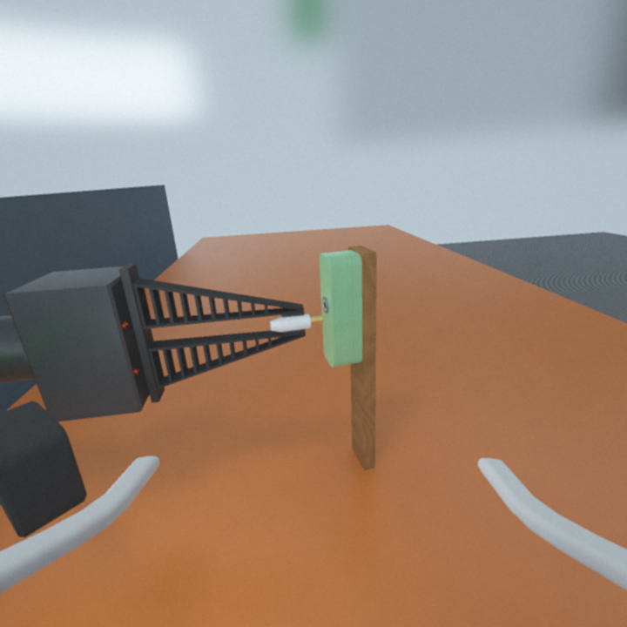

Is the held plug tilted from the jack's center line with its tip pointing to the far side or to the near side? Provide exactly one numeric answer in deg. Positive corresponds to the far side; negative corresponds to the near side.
1
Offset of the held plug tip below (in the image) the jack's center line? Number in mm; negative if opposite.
10.4
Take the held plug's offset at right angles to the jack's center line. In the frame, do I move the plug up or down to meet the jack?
up
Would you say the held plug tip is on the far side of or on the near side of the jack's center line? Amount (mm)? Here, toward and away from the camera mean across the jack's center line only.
Can't tell exactly from this view: probably between 10.0 mm to the near side and 3.0 mm to the far side. I'd look again from closer, or from another side.
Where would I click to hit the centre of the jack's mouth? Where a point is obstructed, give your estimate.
x=324, y=305
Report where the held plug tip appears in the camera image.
x=323, y=319
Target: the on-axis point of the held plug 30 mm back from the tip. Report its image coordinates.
x=283, y=324
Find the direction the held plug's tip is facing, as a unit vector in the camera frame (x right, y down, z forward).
[0.97, -0.12, 0.23]
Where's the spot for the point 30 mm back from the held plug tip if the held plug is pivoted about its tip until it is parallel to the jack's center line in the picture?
x=283, y=325
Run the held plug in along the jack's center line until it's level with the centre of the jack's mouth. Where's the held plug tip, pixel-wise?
x=328, y=318
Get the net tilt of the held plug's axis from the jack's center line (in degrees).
1°
